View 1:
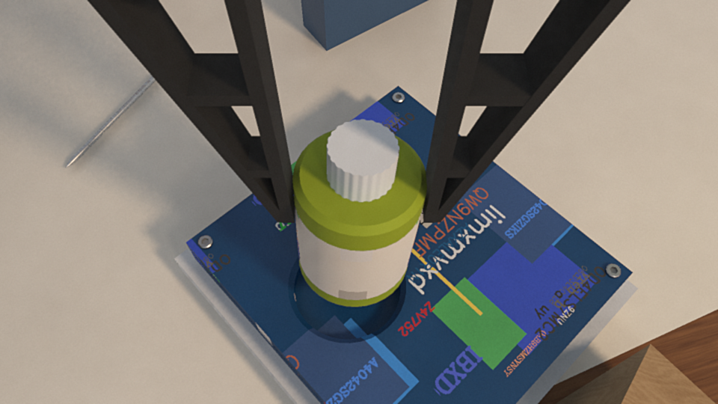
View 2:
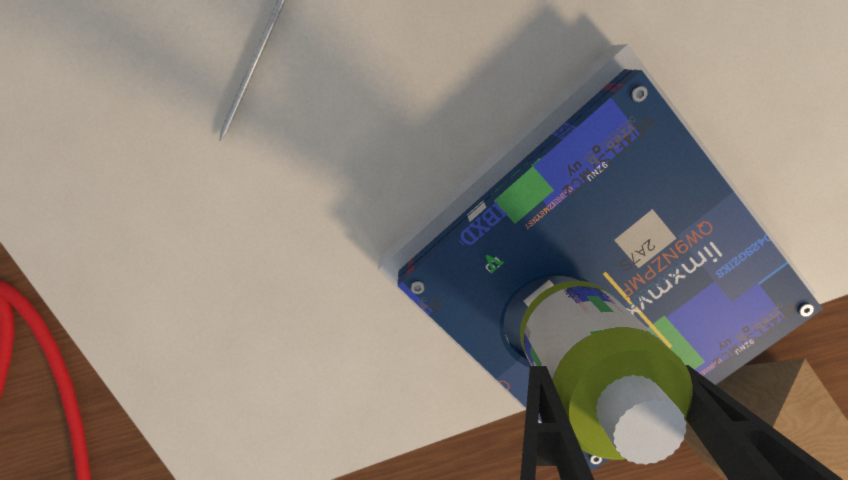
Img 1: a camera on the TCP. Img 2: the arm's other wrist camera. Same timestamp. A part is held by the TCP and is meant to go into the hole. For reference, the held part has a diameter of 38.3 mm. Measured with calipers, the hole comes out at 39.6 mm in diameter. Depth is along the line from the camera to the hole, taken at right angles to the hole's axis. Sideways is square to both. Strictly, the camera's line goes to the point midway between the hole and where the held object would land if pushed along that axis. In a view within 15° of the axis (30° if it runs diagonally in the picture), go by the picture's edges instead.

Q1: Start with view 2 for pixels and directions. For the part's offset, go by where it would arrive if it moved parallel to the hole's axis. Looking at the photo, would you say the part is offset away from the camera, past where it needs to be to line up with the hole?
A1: No

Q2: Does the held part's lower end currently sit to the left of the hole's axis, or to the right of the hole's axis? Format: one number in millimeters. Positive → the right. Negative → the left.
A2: 4.5

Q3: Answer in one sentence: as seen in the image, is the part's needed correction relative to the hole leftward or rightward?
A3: Its needed correction is leftward.

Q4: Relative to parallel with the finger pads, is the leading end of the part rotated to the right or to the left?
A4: left

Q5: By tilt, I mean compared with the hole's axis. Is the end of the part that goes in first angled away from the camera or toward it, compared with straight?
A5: away

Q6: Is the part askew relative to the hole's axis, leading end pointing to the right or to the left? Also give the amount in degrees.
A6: 4° left

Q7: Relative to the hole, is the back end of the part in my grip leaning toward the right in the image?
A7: Yes
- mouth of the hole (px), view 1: (347, 284)
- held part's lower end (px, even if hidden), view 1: (353, 258)
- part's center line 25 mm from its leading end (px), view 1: (356, 221)
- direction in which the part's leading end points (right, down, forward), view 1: [-0.05, 0.55, 0.83]
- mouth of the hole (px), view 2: (554, 323)
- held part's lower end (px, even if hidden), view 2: (569, 327)
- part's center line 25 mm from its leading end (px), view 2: (594, 360)
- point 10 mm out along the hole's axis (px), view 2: (561, 336)
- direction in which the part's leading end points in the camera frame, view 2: [-0.06, -0.27, 0.96]
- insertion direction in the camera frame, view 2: [-0.02, -0.33, 0.94]
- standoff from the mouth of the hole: 12.2 mm
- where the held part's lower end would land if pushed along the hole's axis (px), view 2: (560, 312)
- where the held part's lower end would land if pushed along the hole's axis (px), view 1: (353, 272)

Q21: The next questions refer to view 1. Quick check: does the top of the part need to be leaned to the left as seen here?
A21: Yes.

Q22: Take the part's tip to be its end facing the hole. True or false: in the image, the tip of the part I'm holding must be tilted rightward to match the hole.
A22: True

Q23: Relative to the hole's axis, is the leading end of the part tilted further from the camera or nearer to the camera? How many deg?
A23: 3° nearer

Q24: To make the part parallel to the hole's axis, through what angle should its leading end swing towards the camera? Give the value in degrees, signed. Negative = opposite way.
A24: -3
